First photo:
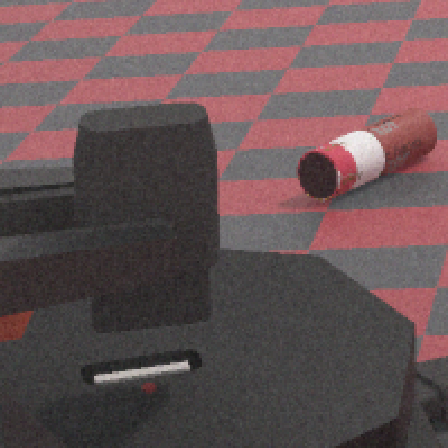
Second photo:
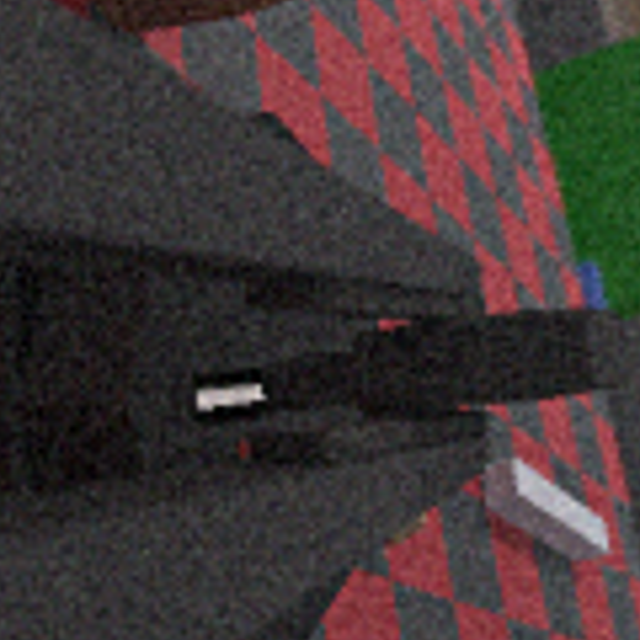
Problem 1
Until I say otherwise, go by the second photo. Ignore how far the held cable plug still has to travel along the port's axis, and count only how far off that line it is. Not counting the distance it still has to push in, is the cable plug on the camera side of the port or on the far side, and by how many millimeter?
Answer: On the far side, 1.9 mm.
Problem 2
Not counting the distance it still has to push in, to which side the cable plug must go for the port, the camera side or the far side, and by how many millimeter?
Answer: To the camera side, 1.9 mm.
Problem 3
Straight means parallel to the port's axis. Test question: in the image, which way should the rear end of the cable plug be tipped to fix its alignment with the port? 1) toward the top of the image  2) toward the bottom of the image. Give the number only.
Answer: 2
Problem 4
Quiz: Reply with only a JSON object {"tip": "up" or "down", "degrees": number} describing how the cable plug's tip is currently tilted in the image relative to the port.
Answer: {"tip": "down", "degrees": 5.0}
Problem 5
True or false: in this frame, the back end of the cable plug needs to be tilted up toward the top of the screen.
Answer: False
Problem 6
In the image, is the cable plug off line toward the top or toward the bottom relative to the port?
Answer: Toward the top
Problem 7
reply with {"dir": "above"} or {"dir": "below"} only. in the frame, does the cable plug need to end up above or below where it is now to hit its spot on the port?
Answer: {"dir": "below"}
